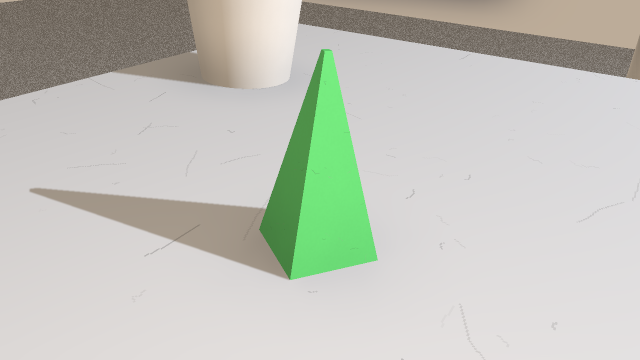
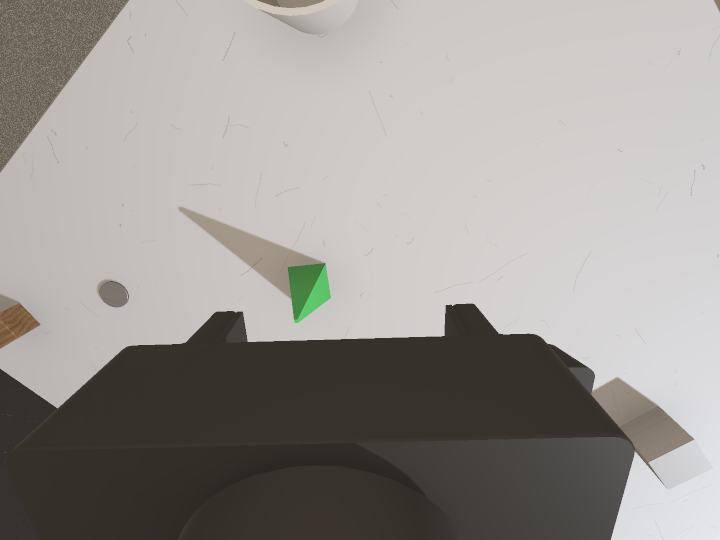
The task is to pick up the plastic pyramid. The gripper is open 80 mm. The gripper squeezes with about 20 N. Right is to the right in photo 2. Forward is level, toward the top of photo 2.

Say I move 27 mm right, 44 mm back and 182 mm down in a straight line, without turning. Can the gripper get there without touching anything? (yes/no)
no
